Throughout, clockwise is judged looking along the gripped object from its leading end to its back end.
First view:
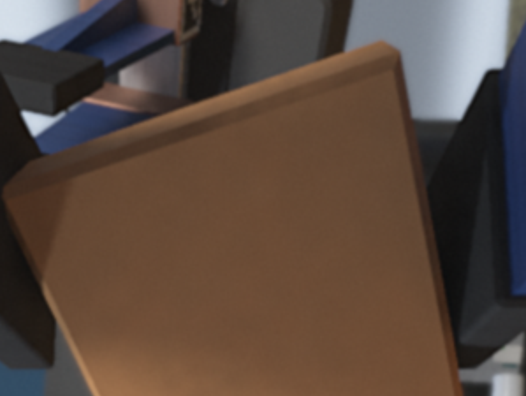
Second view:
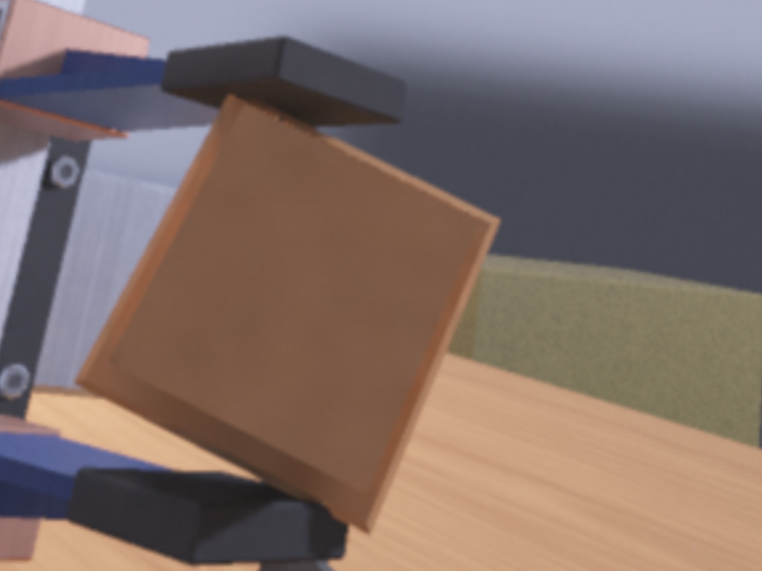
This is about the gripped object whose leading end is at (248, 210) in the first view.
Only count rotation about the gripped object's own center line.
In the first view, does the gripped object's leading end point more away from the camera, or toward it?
Away
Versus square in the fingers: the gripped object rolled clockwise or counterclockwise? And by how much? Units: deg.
Clockwise, 18°
